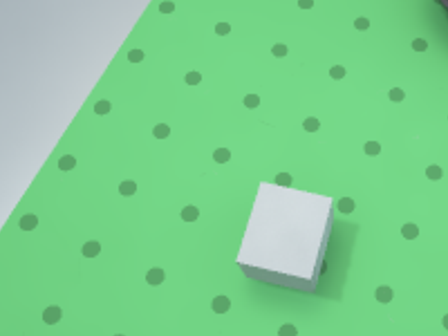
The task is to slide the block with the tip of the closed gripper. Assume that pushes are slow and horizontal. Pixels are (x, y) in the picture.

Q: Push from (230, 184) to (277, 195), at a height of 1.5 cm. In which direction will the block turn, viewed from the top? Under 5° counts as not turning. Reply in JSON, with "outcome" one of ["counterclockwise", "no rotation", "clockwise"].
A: {"outcome": "clockwise"}
